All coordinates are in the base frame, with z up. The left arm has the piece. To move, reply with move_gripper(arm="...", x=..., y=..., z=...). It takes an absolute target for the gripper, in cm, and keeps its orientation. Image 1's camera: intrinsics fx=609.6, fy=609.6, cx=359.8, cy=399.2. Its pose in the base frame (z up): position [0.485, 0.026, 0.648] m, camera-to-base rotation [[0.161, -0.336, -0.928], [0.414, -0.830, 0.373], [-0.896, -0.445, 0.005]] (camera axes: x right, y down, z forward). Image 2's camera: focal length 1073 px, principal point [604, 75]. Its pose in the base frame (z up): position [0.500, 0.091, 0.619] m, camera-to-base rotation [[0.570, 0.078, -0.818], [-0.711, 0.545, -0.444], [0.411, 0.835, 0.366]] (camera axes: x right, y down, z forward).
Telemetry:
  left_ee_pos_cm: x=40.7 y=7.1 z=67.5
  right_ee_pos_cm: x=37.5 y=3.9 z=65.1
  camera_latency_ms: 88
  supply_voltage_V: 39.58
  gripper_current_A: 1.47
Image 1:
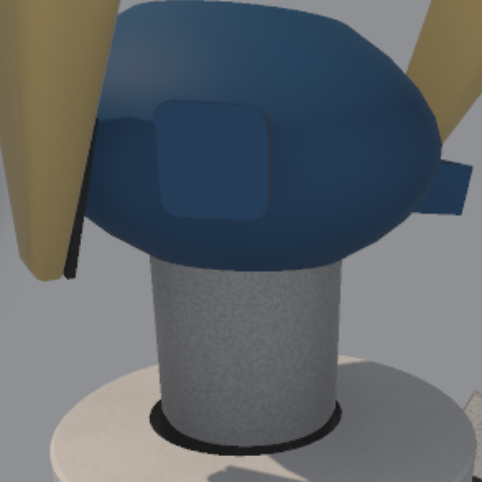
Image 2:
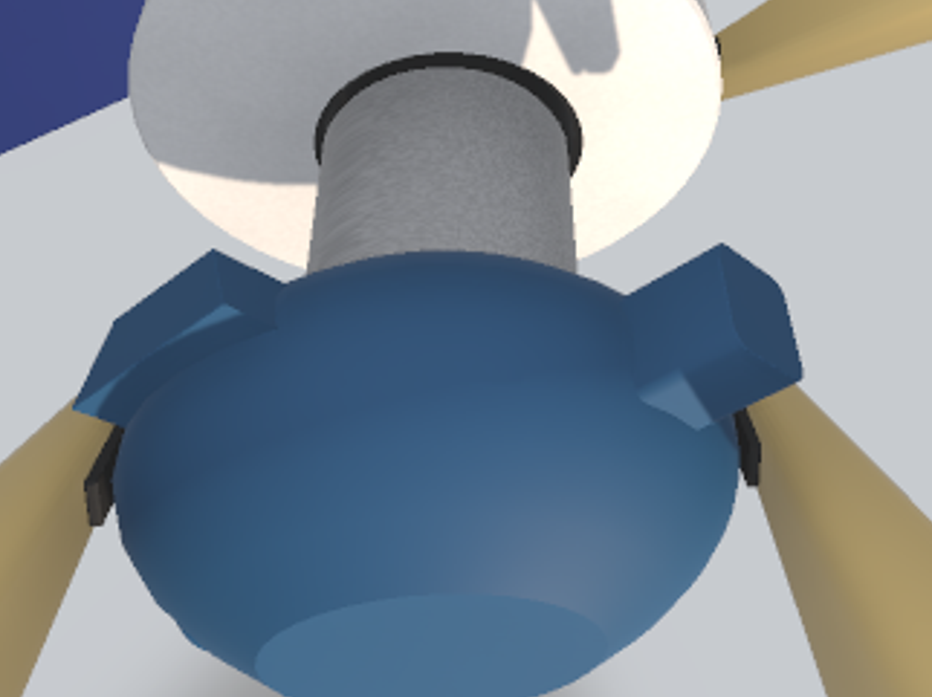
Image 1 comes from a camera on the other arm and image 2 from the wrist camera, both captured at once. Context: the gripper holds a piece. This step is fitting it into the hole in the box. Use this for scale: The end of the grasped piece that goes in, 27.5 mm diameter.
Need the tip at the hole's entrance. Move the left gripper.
move_gripper(arm="left", x=40.7, y=7.1, z=67.5)
